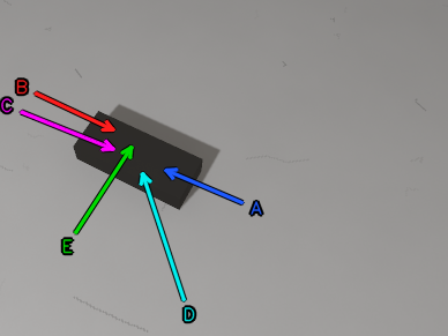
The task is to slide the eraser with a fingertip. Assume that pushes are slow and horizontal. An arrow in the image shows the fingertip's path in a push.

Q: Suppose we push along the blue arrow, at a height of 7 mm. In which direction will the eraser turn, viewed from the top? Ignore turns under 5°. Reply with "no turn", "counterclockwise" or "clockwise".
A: no turn
